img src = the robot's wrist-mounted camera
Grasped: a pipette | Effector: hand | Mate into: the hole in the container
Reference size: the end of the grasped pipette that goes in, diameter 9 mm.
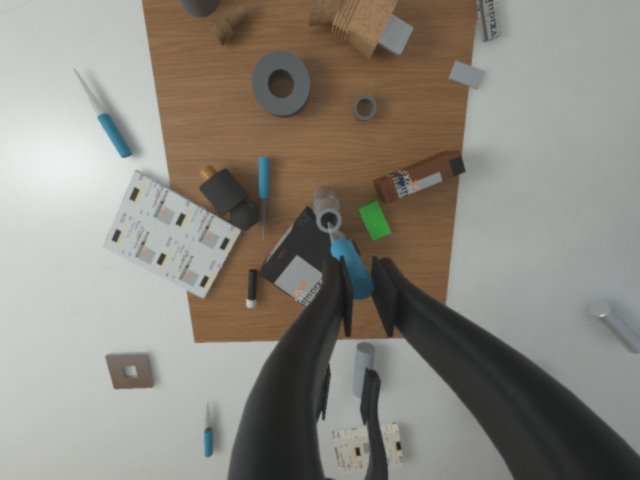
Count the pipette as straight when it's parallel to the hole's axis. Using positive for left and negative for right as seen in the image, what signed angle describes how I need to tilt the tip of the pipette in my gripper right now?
-5.8°
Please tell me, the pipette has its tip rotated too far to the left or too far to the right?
Too far to the left.
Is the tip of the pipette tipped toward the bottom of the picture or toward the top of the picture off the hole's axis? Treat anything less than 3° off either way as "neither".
up
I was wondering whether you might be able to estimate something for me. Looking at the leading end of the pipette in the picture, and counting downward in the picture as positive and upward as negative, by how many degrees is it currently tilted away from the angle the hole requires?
-4.2°
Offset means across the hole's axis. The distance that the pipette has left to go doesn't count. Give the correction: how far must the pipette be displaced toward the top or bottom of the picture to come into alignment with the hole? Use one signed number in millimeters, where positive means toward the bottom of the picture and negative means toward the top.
-1.5 mm
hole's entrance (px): (329, 220)
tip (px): (328, 222)
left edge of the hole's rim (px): (320, 220)
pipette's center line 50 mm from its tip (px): (342, 251)
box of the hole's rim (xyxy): [320, 212, 337, 229]
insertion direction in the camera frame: [-0.01, -0.27, 0.96]
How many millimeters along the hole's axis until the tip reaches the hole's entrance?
Unclear when looking along the axis: roughly 0 to 11 mm. A side view would help.
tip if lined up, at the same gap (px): (329, 220)
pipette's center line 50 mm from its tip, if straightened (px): (332, 244)
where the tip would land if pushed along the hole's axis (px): (328, 222)
